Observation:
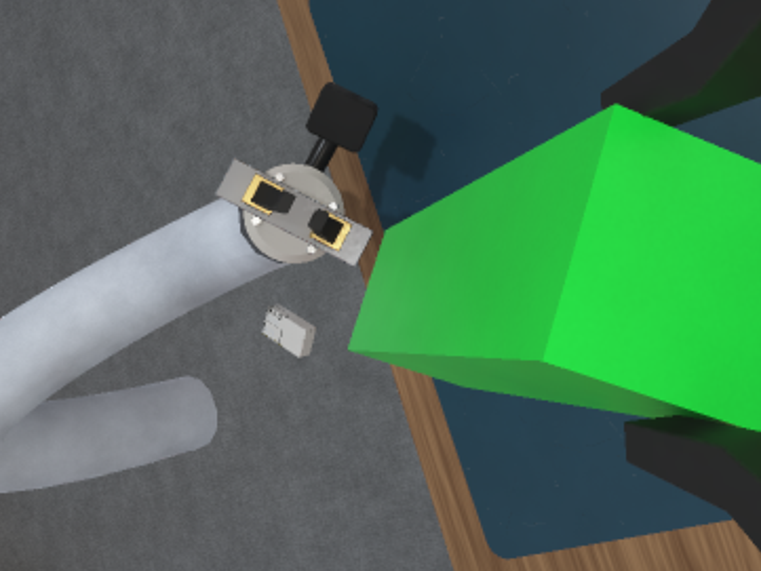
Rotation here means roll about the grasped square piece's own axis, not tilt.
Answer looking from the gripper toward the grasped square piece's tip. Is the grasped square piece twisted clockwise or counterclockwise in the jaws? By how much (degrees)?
22° clockwise
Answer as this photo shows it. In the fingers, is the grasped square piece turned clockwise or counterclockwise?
Clockwise
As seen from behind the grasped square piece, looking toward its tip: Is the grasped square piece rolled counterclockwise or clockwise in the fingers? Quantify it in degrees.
22° clockwise
